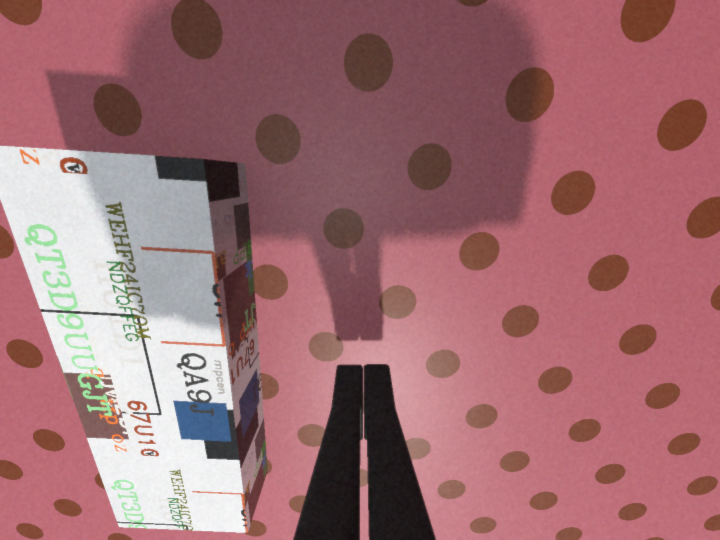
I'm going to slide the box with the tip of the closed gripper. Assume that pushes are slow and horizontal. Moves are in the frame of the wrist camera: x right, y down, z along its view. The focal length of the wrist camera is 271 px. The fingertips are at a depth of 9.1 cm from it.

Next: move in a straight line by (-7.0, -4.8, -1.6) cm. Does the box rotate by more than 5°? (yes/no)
yes

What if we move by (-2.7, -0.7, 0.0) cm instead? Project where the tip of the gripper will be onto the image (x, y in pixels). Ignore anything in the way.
(281, 358)
